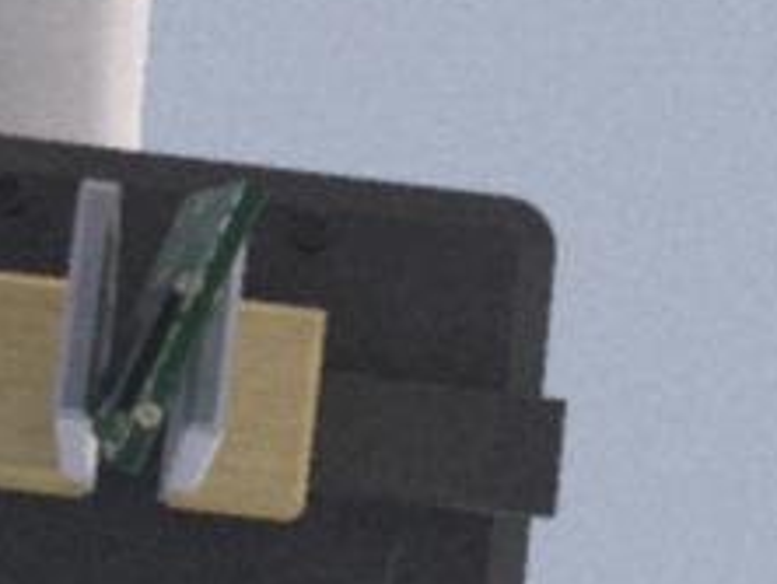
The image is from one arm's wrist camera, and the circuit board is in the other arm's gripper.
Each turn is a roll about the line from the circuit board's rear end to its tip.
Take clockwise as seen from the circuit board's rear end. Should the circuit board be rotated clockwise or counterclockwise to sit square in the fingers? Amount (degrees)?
clockwise, 18°
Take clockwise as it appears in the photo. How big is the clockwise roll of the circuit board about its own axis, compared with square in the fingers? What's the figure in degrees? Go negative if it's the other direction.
18
